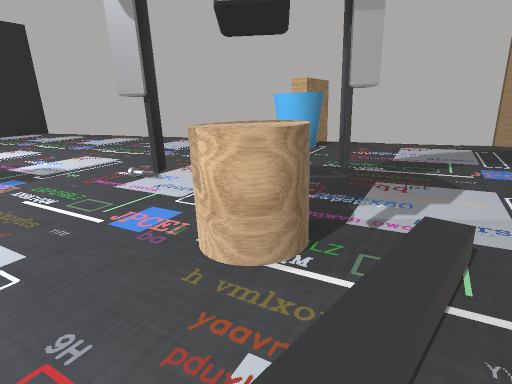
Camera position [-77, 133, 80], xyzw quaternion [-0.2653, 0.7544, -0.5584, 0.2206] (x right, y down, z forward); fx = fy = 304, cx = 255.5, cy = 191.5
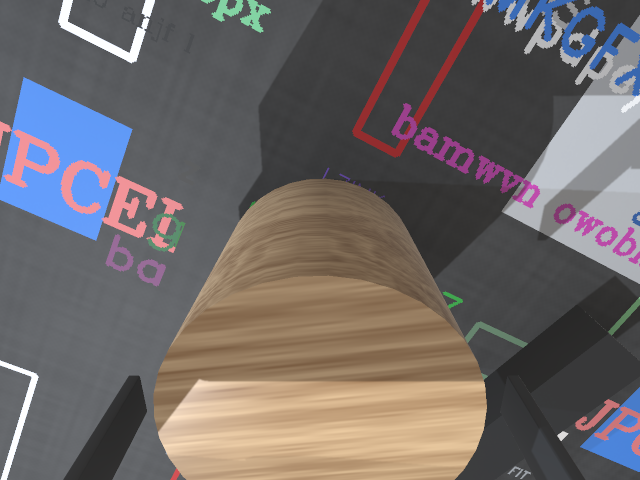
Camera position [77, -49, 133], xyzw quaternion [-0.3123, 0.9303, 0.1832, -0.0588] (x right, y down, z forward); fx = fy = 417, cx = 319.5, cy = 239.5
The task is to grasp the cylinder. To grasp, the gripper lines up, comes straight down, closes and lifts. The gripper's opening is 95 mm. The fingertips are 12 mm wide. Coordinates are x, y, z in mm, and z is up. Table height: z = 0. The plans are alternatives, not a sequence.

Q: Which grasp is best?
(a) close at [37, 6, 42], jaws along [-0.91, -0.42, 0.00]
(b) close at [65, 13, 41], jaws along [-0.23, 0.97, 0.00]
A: (a)
